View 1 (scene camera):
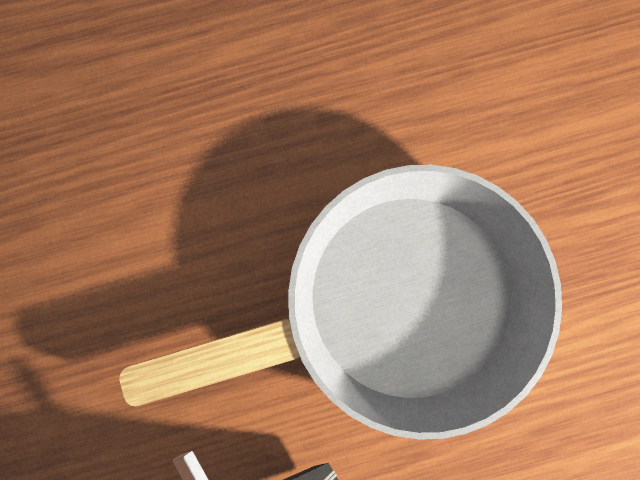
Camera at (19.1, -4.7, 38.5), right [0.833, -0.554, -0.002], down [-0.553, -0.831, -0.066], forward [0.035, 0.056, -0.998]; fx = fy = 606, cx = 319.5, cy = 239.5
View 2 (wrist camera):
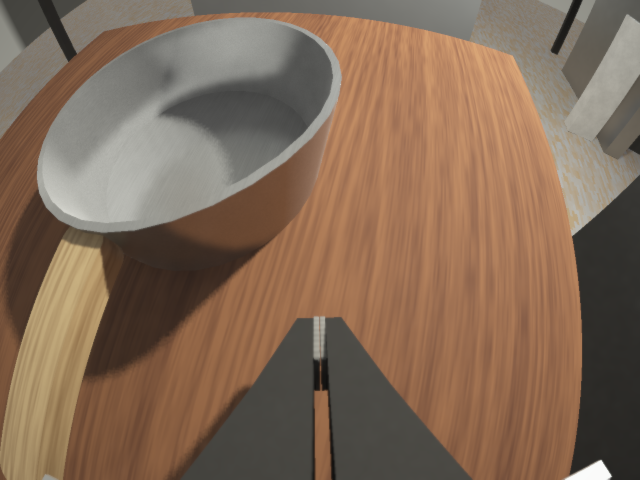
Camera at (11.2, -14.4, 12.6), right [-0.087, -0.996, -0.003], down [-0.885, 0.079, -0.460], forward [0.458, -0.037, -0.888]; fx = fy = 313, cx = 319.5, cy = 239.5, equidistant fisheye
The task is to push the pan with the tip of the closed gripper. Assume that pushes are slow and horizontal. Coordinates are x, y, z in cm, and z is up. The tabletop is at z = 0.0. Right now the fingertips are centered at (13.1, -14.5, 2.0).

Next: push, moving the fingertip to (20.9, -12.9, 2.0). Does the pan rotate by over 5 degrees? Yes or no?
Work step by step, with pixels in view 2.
The push goes from (319, 332) to (269, 160).
In view 2, it goes mostly up.
The center of mass is at (188, 146).
The push's line passes right of the center of mass.
Pushing up, right of the center of mass, turns it counterclockwise.
Answer: Yes

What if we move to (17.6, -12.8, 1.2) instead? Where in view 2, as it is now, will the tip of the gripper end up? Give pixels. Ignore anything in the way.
(270, 233)

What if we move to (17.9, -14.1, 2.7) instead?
(297, 204)
